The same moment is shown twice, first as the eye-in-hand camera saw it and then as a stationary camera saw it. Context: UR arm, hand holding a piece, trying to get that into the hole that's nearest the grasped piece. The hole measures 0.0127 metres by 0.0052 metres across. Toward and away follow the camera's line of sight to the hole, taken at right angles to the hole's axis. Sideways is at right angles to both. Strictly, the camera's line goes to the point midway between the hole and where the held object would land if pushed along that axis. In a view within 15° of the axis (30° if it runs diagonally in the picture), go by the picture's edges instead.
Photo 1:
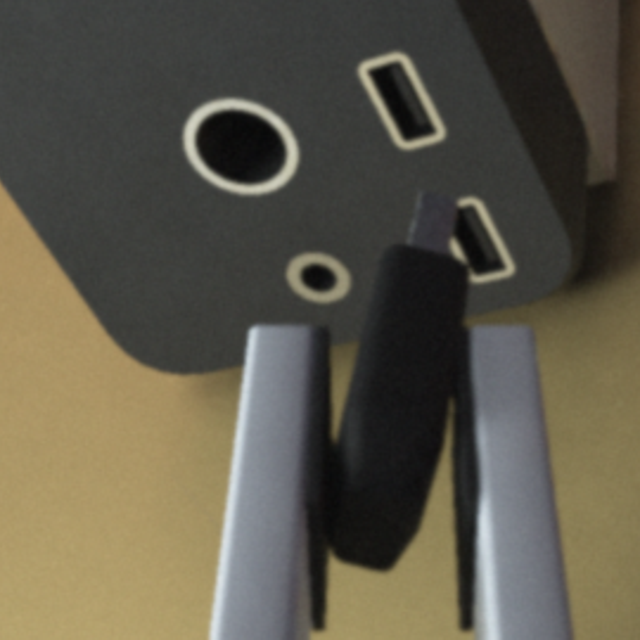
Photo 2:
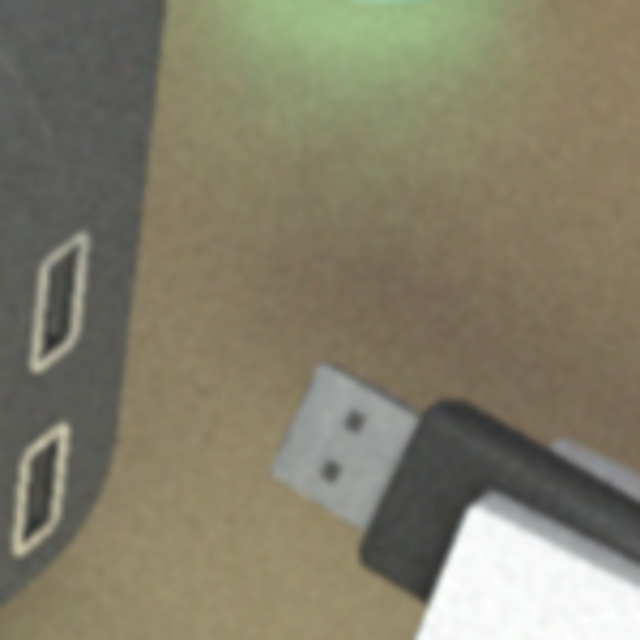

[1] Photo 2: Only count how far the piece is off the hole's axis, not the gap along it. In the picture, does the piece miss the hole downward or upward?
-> It misses upward in the picture.
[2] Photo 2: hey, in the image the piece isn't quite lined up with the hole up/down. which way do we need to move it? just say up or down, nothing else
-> down
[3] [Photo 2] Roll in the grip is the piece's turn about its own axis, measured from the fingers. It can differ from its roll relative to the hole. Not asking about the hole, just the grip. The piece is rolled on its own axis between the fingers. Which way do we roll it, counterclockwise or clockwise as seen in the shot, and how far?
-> Counterclockwise, 10°
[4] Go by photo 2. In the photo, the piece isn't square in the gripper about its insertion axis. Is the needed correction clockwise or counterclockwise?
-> Counterclockwise
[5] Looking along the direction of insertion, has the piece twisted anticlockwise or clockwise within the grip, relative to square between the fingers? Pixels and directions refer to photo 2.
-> clockwise
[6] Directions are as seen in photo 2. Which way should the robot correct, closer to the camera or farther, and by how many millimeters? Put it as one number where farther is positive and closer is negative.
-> -6.7 mm
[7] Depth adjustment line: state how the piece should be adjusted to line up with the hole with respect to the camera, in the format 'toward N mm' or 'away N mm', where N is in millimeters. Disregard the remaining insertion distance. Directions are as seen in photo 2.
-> toward 6.7 mm
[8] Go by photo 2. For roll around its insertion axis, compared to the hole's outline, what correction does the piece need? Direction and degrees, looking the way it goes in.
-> Counterclockwise 34°
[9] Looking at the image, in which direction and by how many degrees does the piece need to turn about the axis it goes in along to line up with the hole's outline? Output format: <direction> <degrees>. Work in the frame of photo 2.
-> counterclockwise 34
